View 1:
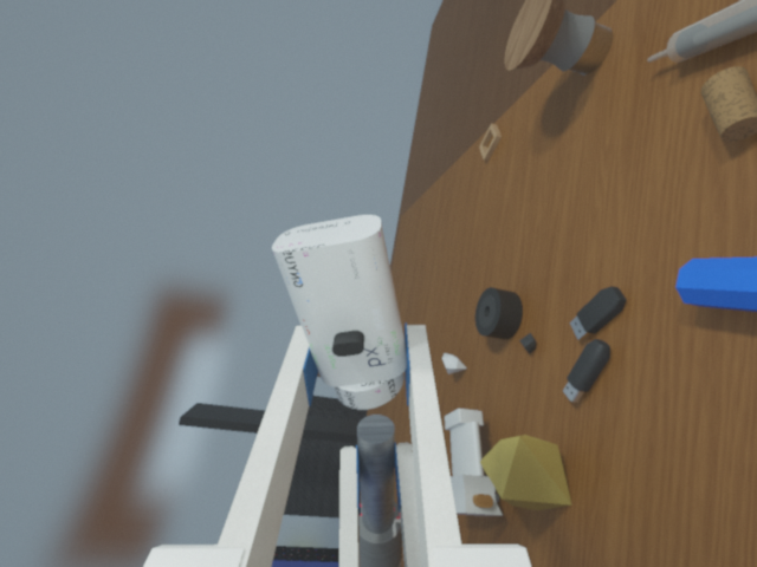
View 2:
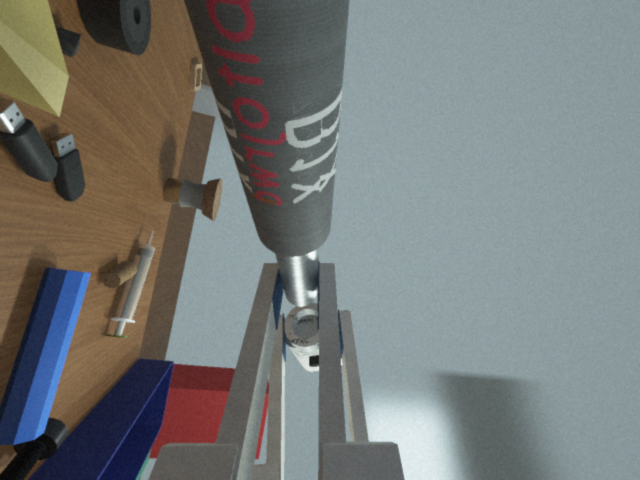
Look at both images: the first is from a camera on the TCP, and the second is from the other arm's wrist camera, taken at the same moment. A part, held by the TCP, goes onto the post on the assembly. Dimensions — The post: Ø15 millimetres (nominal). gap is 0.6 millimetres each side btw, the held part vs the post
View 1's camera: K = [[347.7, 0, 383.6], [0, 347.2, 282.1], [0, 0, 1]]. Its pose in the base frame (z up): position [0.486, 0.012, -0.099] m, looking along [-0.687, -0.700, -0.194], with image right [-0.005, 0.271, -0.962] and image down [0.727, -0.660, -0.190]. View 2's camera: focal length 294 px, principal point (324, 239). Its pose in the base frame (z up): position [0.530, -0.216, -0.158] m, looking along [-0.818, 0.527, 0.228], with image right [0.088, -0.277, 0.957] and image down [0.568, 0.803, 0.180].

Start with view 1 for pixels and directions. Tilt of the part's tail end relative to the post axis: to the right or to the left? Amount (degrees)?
10.0° left
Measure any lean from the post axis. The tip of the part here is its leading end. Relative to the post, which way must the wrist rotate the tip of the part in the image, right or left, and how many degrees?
Left, 10.0 degrees
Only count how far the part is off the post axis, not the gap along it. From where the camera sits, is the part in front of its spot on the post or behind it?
in front
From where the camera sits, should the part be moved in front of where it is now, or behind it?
behind
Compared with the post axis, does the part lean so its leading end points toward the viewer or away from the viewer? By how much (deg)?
7.3° away
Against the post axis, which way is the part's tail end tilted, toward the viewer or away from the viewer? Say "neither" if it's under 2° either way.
toward
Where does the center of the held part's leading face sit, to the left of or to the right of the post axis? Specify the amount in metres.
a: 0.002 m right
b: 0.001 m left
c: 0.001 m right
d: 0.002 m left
d
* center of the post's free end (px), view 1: (375, 428)
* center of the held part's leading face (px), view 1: (369, 380)
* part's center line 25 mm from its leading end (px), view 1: (353, 324)
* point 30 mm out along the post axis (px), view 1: (374, 365)
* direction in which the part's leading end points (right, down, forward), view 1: [0.18, 0.85, 0.50]
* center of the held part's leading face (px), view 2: (306, 323)
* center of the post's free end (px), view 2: (301, 290)
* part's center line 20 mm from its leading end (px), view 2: (313, 336)
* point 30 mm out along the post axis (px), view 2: (303, 310)
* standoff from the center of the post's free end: 0.029 m
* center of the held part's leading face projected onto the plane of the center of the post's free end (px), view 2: (305, 305)
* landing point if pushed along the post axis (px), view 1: (371, 442)
